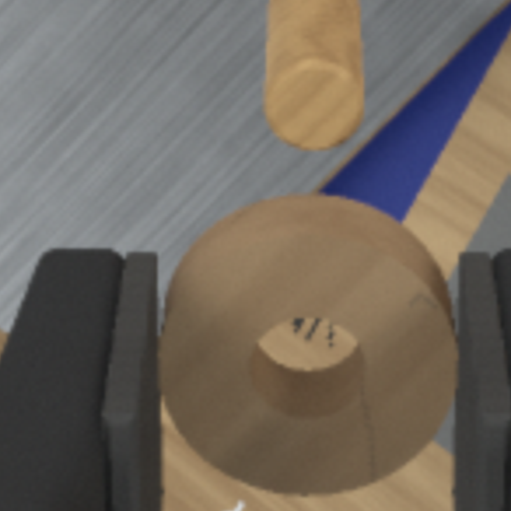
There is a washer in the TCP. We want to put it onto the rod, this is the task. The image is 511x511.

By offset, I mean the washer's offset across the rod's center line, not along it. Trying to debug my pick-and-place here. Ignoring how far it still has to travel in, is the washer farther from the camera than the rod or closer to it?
Farther
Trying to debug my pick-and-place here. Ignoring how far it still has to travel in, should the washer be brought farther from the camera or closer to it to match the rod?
Closer
